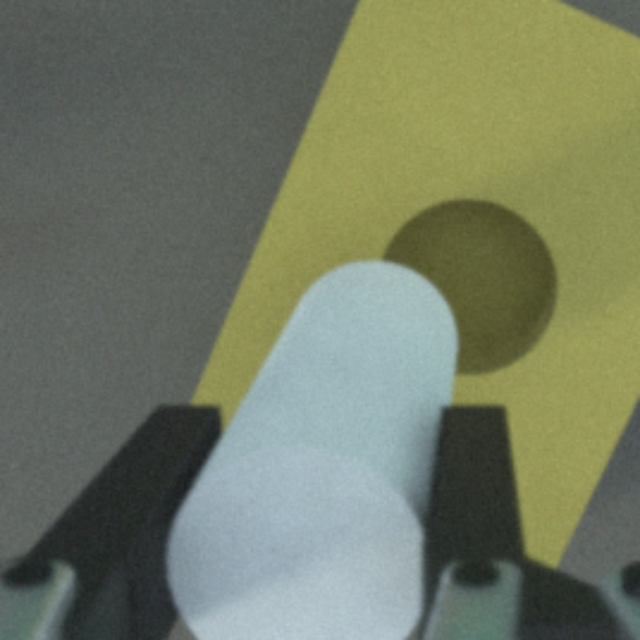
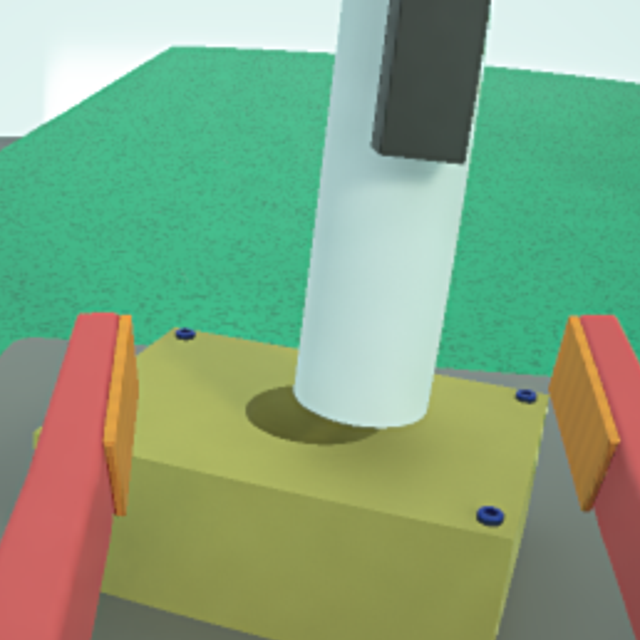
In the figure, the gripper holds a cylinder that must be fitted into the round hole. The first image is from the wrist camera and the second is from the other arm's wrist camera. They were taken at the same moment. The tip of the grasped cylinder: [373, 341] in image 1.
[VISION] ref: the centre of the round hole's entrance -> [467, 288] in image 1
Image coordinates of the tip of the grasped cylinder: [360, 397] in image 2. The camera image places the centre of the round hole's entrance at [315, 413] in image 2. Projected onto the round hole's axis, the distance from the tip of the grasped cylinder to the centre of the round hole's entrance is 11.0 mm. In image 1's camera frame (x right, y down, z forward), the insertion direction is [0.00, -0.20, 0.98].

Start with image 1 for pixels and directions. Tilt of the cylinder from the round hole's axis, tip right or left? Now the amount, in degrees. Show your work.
Tip at [373, 341]
50 mm back along its center line: [337, 451]
If it were straight, that would be at [337, 431]
The difference has a component of 0.3 px left
At about 7.56 px/mm, that's 0.3 / 7.56 = 0.0 mm
Its tail end leans asin(0.0 / 50) = 0° that way
Answer: 0°

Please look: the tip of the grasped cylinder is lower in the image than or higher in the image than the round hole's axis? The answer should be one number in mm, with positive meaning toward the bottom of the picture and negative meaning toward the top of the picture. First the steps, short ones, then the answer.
Tip at [373, 341], round hole at [467, 288]
Gap along the axis ≈ 11.0 mm
Pushed straight in, it lands at [379, 327]
Its miss has a component of 38.8 px toward the bottom of the picture
Scale that way ≈ 5.54 px/mm
Offset = 38.8 / 5.54 = 7.0 mm
Answer: 7.0

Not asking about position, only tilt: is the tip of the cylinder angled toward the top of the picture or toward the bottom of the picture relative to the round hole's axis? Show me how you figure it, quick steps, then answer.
Tip at [373, 341]
50 mm back along its center line: [337, 451]
If it were straight, that would be at [337, 431]
The difference has a component of 20.2 px toward the bottom of the picture
At about 7.24 px/mm, that's 20.2 / 7.24 = 2.8 mm
Its tail end leans asin(2.8 / 50) = 3° that way, so its tip points toward the top of the picture
Answer: Up

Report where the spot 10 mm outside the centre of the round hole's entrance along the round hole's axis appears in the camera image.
[466, 300]

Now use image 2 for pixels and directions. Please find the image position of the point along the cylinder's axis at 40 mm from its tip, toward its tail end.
[388, 211]

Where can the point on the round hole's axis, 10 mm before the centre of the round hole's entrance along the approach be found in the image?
[318, 372]

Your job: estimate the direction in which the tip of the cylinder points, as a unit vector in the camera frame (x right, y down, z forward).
[-0.10, 0.92, 0.38]

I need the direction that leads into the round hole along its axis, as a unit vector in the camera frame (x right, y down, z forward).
[-0.05, 0.92, 0.39]

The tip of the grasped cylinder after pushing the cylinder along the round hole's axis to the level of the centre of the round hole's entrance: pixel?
[356, 444]

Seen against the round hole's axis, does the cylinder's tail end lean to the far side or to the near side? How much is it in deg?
Far side, 1°
